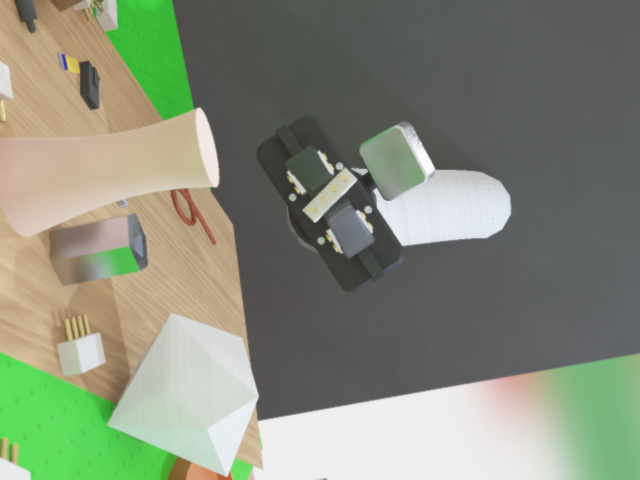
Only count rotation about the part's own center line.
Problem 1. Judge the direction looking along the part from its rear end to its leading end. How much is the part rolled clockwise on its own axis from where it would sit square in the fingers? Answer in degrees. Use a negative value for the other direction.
12
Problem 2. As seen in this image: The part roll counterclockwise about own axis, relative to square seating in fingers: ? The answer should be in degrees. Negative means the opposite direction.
12
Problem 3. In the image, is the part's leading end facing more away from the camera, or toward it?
toward
